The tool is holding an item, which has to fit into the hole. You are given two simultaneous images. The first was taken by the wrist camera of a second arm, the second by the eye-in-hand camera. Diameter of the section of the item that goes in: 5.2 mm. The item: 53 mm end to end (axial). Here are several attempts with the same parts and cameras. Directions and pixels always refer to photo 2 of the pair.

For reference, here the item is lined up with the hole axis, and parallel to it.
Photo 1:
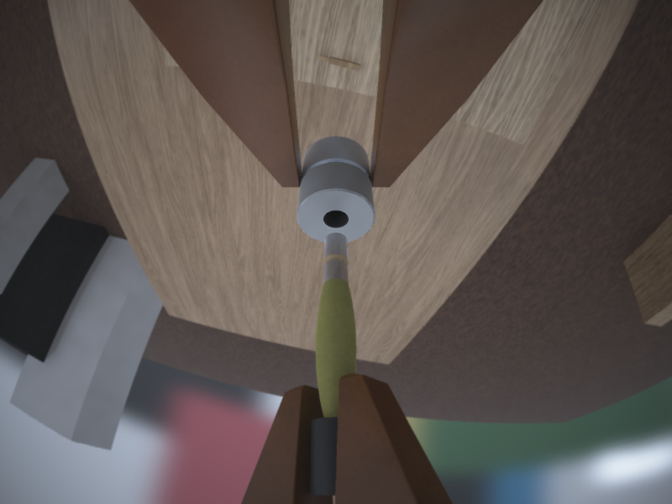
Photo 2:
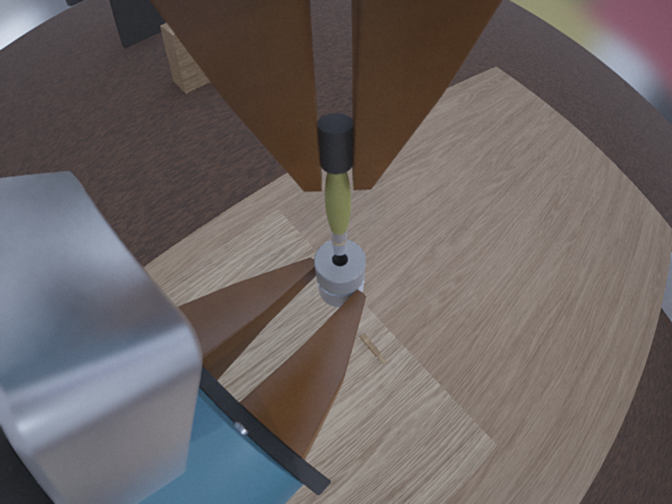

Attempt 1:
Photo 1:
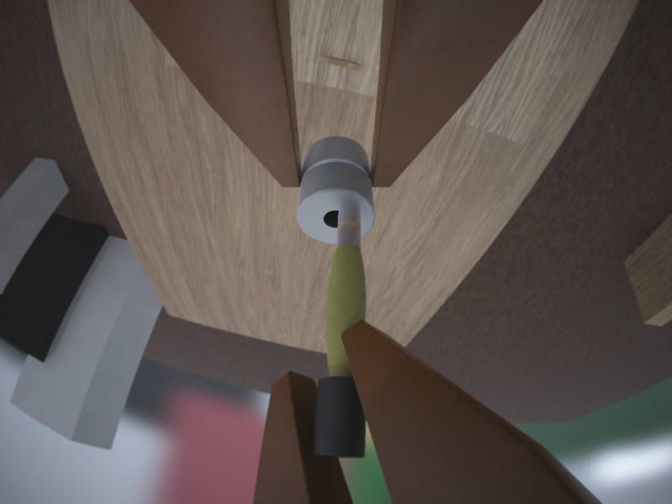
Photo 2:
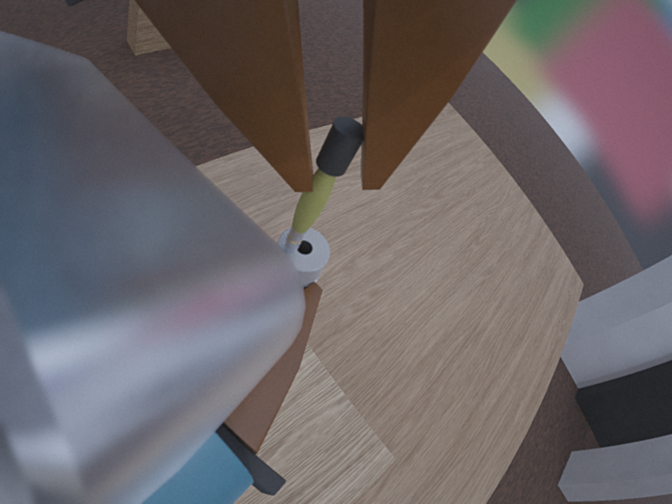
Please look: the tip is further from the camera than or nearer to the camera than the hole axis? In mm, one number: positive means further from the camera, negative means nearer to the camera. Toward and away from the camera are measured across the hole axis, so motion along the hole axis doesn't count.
-2.3
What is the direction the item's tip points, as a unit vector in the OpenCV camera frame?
[-0.36, 0.51, 0.78]
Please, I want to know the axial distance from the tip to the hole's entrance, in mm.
0.3

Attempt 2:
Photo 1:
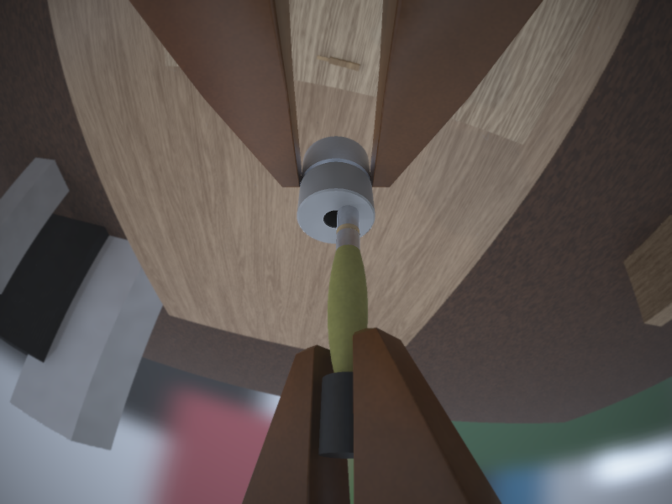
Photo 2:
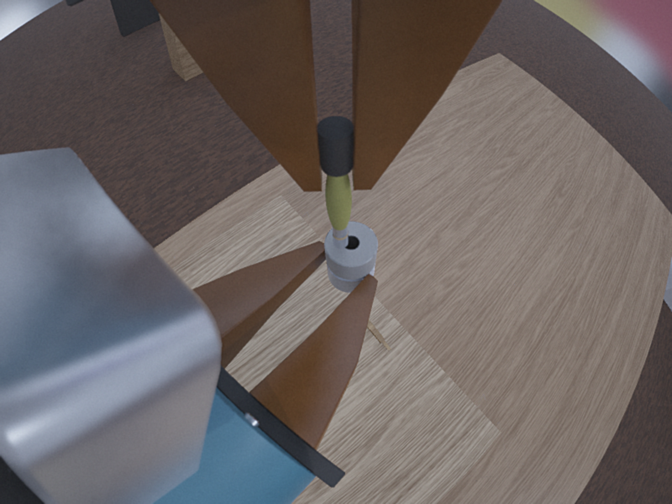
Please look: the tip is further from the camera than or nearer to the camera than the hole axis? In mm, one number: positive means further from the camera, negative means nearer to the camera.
-0.1
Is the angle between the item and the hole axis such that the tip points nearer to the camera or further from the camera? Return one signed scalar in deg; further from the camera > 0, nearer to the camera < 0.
3
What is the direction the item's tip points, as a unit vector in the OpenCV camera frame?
[0.03, 0.46, 0.89]
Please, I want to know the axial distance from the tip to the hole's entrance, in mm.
0.3

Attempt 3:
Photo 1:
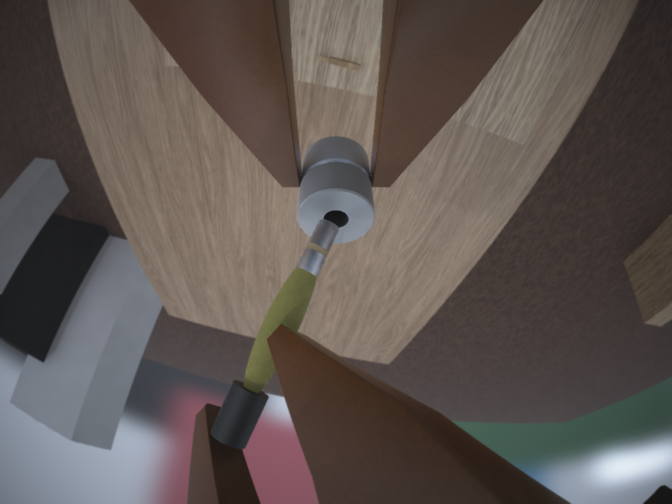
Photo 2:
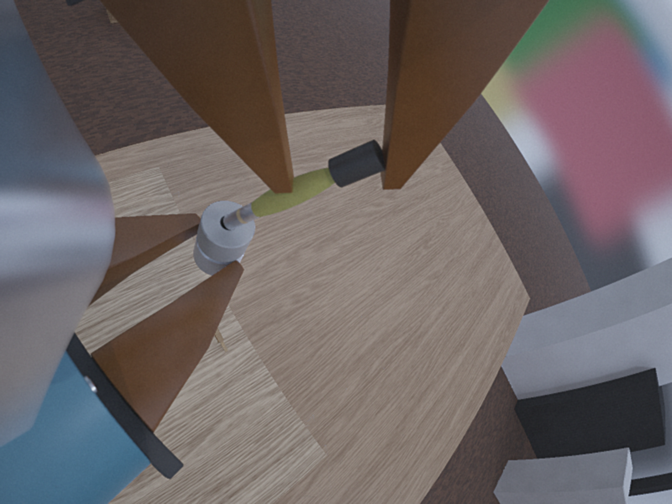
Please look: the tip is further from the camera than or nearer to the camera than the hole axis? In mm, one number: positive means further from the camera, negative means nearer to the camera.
-2.8
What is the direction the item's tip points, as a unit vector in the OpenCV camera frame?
[-0.85, 0.28, 0.44]
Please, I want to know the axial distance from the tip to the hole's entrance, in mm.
4.0

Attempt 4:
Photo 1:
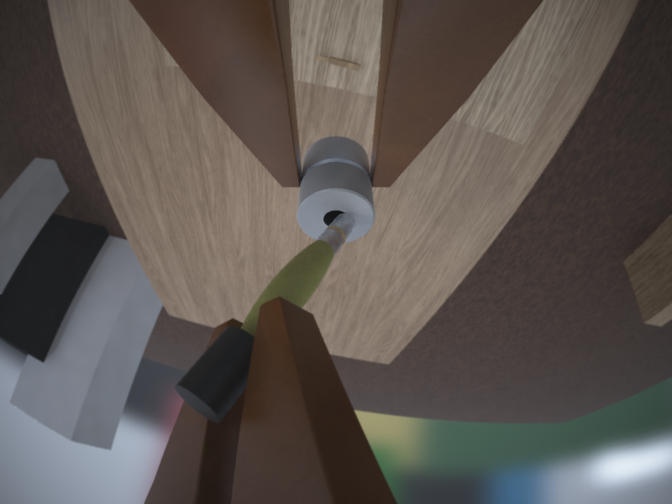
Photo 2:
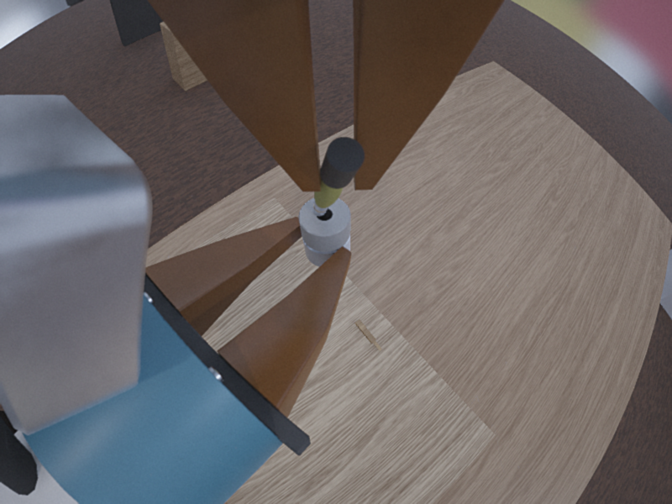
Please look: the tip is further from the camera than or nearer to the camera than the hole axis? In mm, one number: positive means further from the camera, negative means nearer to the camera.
1.5
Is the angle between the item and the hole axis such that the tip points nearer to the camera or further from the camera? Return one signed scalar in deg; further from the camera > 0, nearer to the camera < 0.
27
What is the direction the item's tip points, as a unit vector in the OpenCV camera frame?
[-0.16, 0.10, 0.98]
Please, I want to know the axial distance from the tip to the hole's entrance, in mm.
1.3
